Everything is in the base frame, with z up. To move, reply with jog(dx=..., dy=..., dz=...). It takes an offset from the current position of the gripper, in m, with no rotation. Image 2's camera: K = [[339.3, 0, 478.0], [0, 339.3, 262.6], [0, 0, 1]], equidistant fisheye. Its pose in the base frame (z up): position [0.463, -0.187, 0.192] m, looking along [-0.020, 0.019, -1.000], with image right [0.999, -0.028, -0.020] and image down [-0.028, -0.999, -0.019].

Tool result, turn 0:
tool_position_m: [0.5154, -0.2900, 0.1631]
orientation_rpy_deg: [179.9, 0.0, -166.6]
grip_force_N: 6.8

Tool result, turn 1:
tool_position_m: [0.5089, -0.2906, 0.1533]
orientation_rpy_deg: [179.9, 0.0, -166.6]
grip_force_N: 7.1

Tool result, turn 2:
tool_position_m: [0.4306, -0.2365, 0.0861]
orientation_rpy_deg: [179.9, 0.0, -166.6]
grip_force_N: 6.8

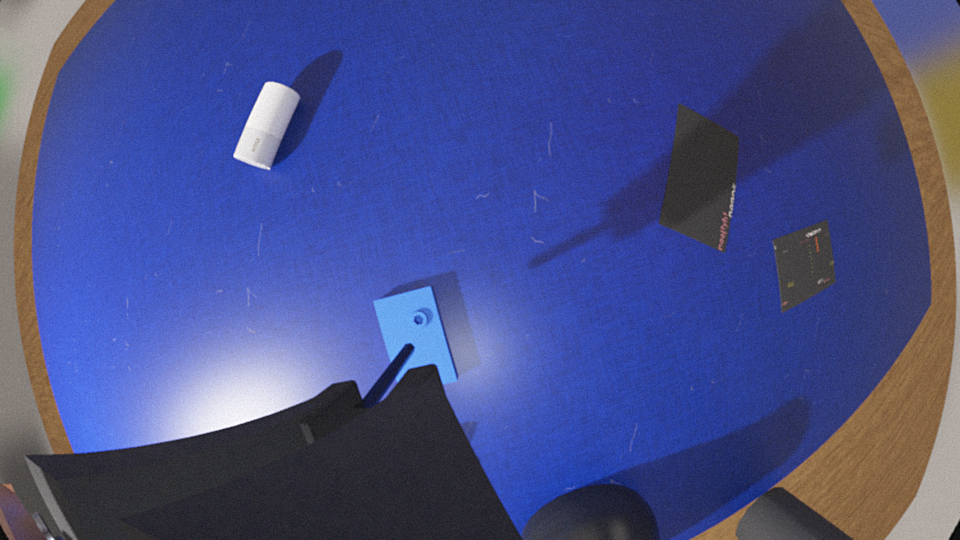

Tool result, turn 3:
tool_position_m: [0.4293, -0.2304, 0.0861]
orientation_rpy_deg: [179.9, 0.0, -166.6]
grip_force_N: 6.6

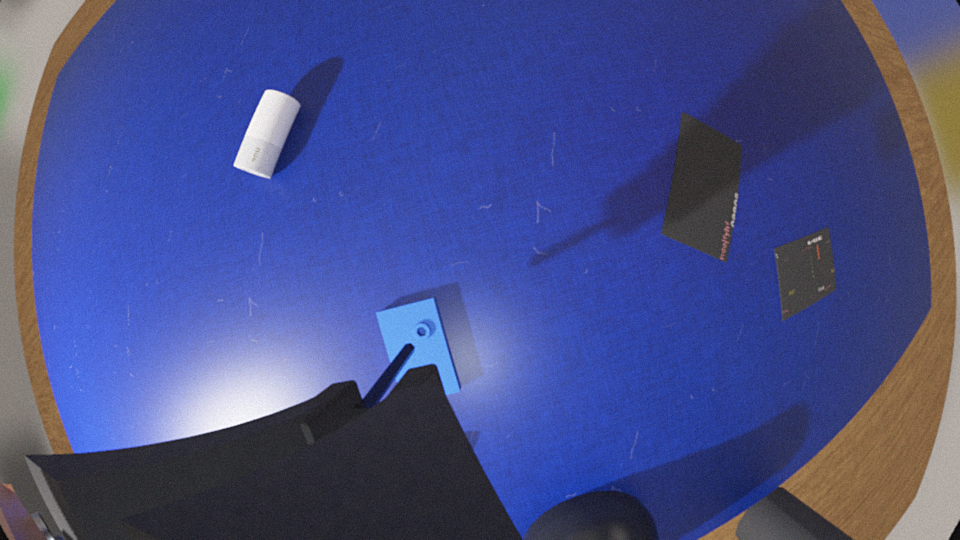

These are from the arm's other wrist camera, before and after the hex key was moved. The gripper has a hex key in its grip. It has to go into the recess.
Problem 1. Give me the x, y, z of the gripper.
[0.4293, -0.2304, 0.0861]

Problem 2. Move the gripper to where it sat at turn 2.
jog(dx=0.0013, dy=-0.0061, dz=0.0000)

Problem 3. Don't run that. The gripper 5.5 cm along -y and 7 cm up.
jog(dx=0.0000, dy=-0.0550, dz=0.0700)
